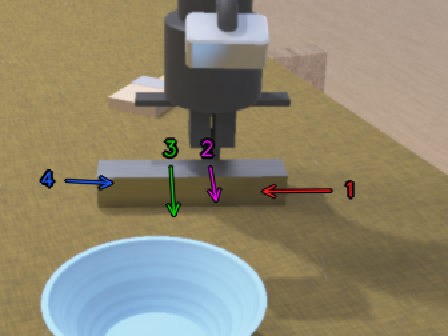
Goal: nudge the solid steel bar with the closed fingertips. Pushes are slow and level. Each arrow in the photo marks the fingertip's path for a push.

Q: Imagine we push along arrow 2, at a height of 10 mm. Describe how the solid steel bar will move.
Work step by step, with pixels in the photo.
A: The push goes from [210, 167] to [216, 200].
In the photo, it goes mostly down.
The center of mass is at [191, 182].
The push's line passes right of the center of mass.
Pushing down, right of the center of mass, turns it clockwise.
Answer: It slides, and turns clockwise by about 35° (seen from above).
